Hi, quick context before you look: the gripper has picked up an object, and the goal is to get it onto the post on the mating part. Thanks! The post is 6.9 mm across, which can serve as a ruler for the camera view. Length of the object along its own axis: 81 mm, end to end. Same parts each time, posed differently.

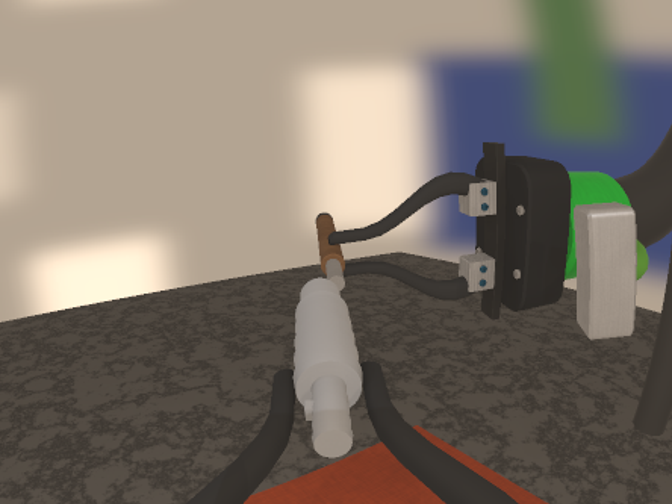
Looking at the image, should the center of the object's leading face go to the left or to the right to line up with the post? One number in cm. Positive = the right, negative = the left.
0.71
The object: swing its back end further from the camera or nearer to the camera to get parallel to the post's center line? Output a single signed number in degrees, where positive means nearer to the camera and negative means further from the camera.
1
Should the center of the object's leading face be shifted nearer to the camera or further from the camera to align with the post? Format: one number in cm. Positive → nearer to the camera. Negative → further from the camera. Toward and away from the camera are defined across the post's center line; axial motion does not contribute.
0.07

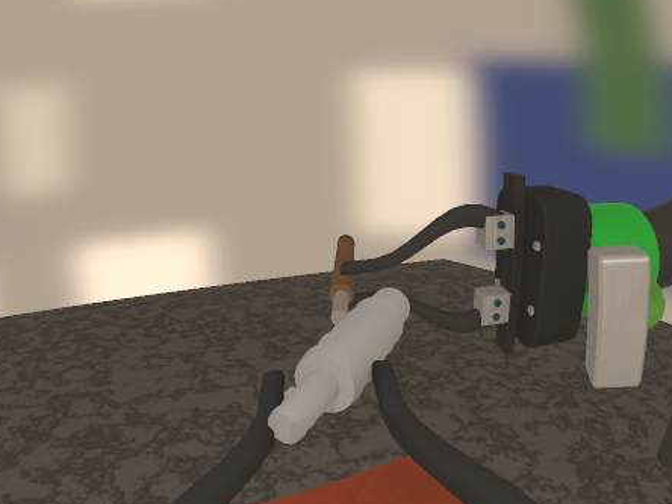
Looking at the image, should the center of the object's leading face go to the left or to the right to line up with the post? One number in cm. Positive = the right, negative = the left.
-2.07
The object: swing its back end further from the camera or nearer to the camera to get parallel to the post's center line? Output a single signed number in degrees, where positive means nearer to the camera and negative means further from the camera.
-4
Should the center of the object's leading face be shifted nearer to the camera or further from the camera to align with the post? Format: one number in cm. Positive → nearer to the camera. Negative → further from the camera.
-0.90

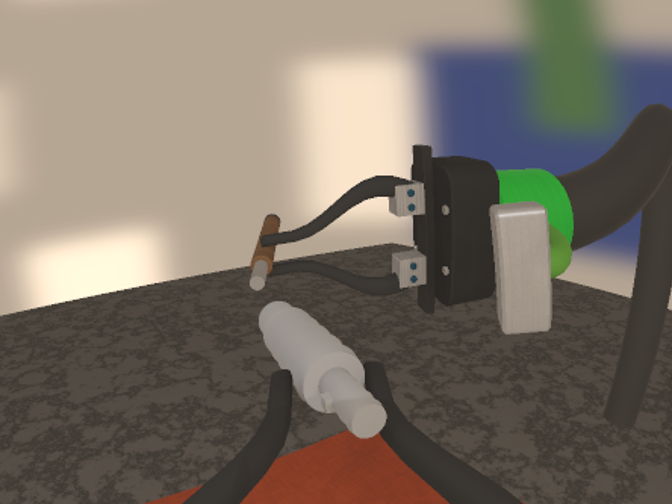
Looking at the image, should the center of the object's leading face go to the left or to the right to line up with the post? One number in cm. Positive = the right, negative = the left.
-1.12
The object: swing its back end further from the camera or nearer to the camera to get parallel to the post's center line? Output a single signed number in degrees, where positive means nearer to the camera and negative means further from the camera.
-14
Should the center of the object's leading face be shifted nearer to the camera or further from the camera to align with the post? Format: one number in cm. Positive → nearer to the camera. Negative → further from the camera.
0.11

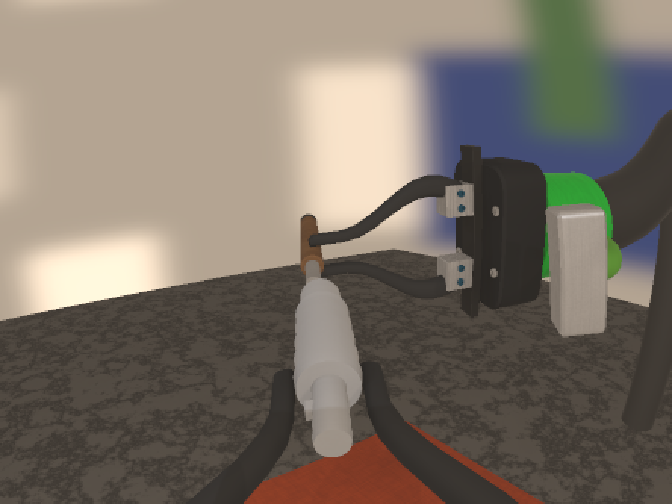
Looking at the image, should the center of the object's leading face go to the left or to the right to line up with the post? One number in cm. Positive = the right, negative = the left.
-0.21
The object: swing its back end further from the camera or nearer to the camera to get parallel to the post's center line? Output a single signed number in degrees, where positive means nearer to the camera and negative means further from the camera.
0
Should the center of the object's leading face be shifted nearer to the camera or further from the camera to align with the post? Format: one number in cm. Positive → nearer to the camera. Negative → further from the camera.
-0.14

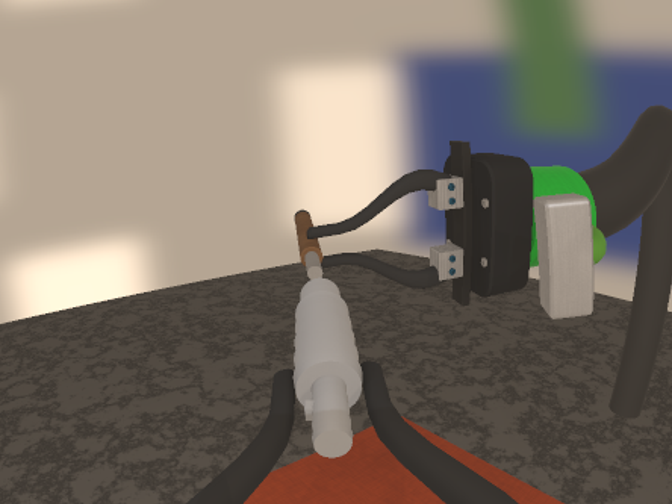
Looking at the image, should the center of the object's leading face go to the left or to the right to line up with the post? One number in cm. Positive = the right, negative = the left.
0.00
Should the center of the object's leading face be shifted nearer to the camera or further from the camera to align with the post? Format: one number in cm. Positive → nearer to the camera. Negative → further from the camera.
0.00

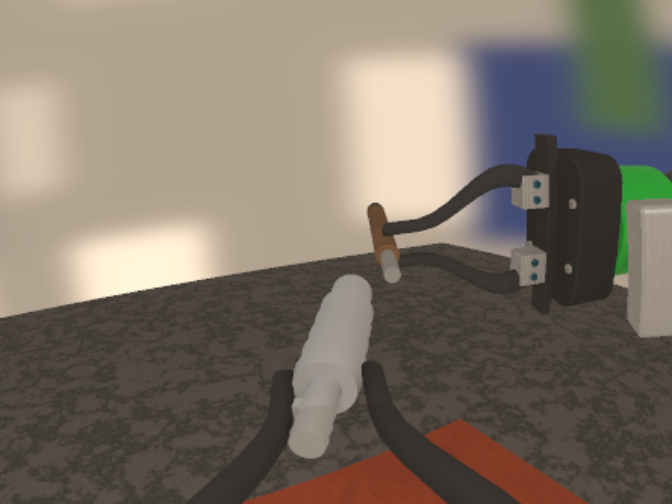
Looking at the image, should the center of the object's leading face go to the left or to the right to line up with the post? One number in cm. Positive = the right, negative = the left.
1.68
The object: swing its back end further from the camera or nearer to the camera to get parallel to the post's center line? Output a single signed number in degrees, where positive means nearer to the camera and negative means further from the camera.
0
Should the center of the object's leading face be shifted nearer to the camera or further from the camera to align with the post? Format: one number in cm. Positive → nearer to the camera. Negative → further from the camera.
0.08

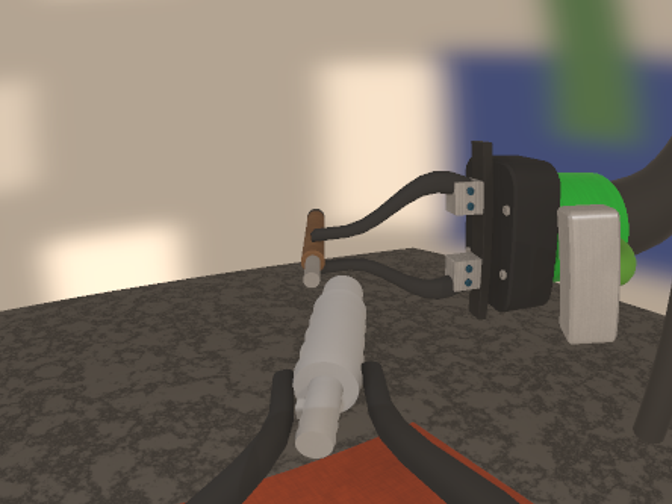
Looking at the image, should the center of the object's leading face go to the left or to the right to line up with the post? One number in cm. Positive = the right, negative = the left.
-1.26
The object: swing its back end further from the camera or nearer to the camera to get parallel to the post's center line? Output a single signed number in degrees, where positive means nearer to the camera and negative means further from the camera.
1

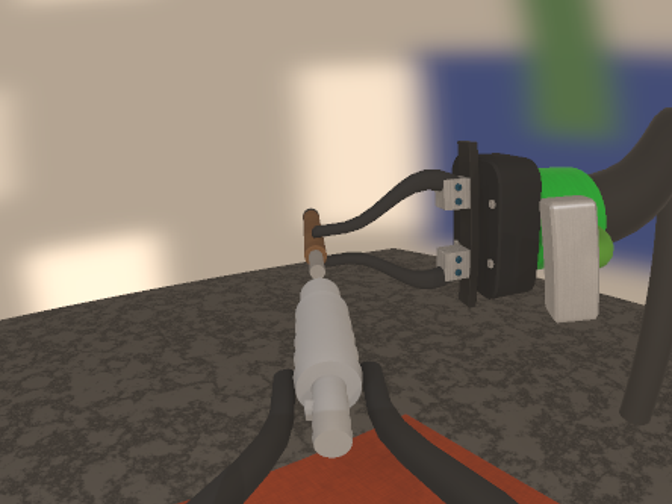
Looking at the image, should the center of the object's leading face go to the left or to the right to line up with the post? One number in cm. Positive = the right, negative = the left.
0.00
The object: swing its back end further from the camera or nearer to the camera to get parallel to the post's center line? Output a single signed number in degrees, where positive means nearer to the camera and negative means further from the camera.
0
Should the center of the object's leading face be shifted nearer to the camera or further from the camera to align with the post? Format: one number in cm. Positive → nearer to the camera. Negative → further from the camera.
0.00
